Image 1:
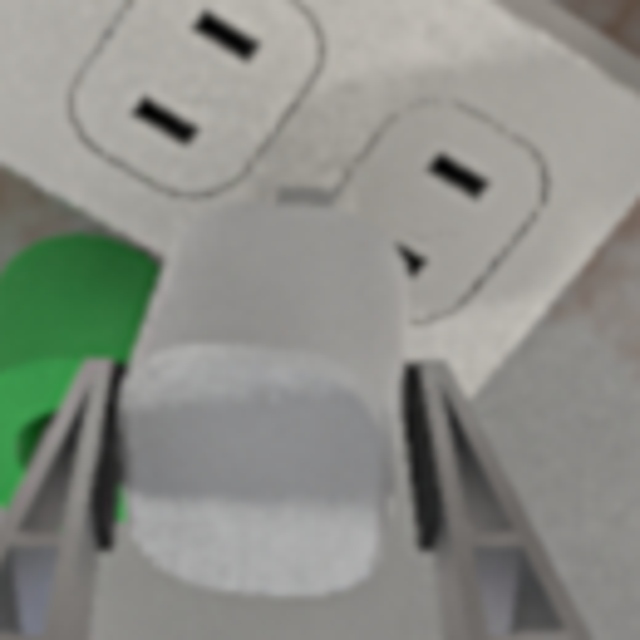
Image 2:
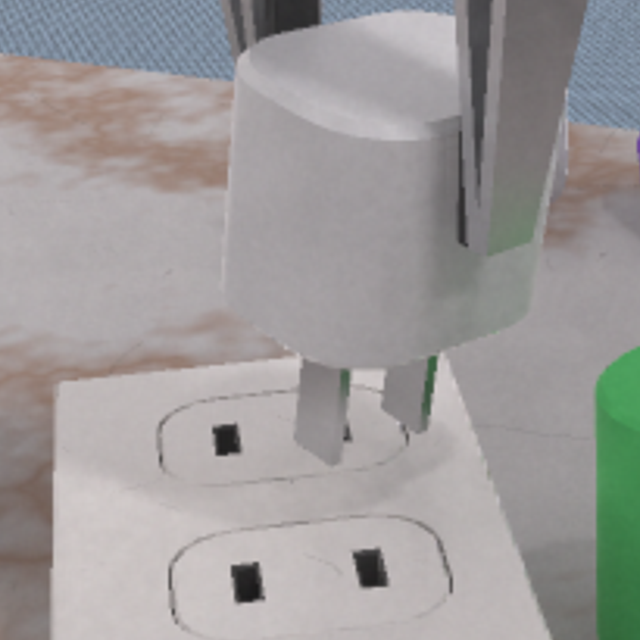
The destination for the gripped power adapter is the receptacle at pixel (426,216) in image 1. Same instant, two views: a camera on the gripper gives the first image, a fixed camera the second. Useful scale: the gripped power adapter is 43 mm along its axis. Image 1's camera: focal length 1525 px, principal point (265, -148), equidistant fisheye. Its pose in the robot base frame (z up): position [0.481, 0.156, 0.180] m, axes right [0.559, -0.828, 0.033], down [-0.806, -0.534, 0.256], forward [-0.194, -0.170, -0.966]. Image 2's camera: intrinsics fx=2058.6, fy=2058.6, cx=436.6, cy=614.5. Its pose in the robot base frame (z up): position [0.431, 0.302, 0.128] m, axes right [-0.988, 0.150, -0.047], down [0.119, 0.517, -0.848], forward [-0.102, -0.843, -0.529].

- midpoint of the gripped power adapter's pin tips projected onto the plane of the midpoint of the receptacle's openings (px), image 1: (305, 219)
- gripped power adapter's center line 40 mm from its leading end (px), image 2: (402, 94)
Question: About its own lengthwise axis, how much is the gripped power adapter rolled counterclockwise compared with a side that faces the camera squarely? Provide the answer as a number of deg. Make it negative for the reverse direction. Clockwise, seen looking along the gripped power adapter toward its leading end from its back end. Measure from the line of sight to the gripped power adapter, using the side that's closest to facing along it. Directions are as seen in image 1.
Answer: +9
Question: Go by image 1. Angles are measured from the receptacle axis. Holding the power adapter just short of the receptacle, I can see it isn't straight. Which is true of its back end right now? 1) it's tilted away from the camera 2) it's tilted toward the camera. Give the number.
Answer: 1
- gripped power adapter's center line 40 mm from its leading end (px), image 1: (257, 464)
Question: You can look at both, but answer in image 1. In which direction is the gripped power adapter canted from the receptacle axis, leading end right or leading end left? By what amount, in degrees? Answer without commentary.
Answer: right, 11°
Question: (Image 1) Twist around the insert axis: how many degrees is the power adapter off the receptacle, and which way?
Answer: 34°, counterclockwise
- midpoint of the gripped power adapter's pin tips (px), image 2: (361, 438)
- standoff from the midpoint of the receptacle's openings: 4.4 mm
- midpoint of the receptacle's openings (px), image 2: (281, 433)
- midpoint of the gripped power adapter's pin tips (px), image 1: (307, 237)
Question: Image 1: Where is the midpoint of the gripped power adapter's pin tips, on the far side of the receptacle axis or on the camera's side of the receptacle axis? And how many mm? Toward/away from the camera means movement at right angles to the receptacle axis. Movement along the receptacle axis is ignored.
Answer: camera's side, 2.8 mm
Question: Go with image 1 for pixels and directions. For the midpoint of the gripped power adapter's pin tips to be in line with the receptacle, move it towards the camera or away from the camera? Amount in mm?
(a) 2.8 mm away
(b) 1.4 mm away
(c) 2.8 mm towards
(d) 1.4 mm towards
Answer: a
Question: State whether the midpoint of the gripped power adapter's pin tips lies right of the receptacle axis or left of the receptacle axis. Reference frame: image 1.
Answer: left
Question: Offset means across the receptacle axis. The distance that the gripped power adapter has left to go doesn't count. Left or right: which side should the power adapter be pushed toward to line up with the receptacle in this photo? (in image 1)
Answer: right
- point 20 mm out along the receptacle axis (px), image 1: (450, 303)
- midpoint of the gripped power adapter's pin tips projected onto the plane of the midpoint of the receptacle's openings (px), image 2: (363, 473)
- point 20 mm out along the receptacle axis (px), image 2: (266, 272)
